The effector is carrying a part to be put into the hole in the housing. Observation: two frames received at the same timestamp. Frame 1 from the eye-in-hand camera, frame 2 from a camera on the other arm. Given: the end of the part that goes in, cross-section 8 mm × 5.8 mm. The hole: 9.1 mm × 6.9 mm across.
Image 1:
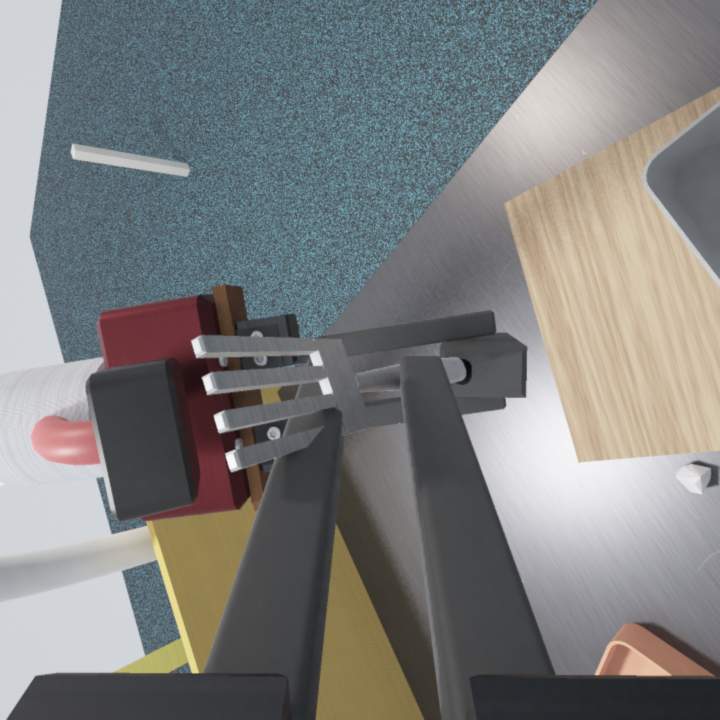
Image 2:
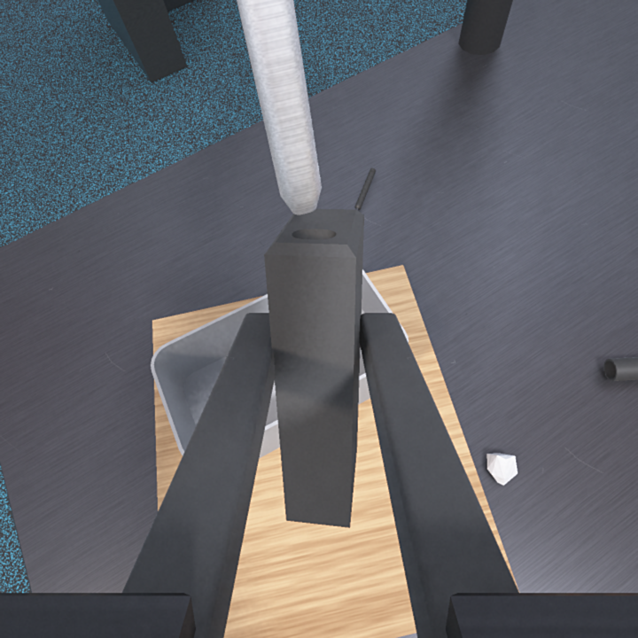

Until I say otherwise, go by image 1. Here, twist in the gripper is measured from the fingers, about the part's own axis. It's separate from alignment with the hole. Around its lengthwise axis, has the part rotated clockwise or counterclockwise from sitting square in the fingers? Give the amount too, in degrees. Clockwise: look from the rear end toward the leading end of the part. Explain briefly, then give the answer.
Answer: Across its leading end, its midline runs from (457, 362) to (462, 375)
Square in the fingers, that would run from (459, 361) to (459, 376)
So it's rolled about 21° counterclockwise
Answer: 21° counterclockwise

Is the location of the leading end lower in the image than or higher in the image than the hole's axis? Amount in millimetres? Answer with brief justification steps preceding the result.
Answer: Leading end at (459, 368), hole at (462, 371)
Gap along the axis ≈ 5.2 mm
Pushed straight in, it lands at (459, 366)
Its miss has a component of 4.8 px up in the image
Scale that way ≈ 2.88 px/mm
Offset = 4.8 / 2.88 = 1.7 mm
Answer: 1.7 mm higher

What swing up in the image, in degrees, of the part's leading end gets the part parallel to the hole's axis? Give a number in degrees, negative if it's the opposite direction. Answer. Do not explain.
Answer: +5

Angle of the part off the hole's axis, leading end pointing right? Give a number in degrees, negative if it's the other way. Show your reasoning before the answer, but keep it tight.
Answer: Leading end at (459, 368)
50 mm back along its center line: (401, 377)
If it were straight, that would be at (458, 397)
The difference has a component of 58.4 px left
At about 4.2 px/mm, that's 58.4 / 4.2 = 13.9 mm
Its rear end leans asin(13.9 / 50) = 16° that way, so its leading end points right
Answer: +16

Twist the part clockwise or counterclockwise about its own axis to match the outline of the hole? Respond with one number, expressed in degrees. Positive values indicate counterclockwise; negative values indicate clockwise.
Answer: -23

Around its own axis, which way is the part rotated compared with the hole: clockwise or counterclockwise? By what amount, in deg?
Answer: 23° counterclockwise
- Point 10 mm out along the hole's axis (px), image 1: (461, 376)
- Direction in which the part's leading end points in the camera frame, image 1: [0.46, -0.01, 0.89]
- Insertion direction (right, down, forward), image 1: [0.20, -0.10, 0.97]
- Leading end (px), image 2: (304, 209)
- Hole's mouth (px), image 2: (314, 234)
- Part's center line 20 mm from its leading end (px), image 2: (284, 102)
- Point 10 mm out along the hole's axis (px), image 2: (312, 183)
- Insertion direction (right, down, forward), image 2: [0.02, 0.88, 0.47]
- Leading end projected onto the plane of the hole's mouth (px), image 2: (305, 235)

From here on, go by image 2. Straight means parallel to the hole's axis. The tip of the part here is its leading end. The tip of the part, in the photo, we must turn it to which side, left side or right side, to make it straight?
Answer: left
